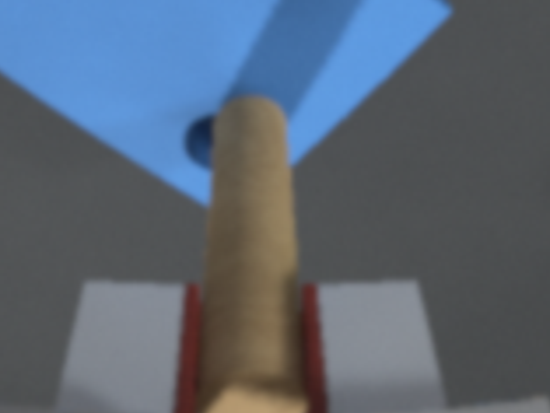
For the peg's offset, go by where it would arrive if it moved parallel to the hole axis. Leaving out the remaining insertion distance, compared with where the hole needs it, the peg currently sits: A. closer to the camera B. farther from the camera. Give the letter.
A
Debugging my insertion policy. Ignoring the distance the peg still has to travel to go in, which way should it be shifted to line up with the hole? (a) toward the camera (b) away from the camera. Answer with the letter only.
b
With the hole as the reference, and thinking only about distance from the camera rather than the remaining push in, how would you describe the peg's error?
Closer to the camera than the target
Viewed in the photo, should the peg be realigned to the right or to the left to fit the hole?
Left
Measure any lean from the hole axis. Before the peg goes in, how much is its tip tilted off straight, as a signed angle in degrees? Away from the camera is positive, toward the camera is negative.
+3°
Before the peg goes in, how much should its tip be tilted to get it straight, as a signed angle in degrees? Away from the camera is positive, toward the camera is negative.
-3°
